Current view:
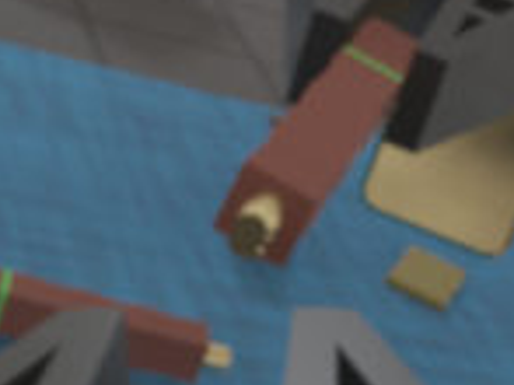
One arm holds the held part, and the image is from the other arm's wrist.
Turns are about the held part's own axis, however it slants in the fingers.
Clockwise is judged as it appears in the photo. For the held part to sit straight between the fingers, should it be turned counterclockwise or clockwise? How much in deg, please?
8° counterclockwise
